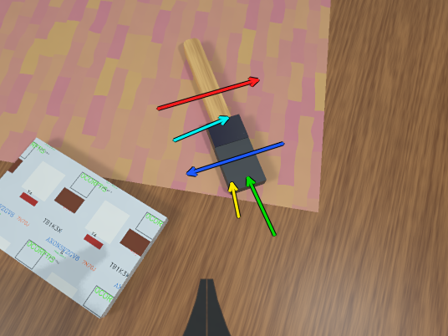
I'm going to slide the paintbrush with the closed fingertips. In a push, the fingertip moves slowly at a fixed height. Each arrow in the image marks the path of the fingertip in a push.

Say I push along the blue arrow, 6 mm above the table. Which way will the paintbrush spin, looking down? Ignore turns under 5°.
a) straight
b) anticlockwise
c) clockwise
c
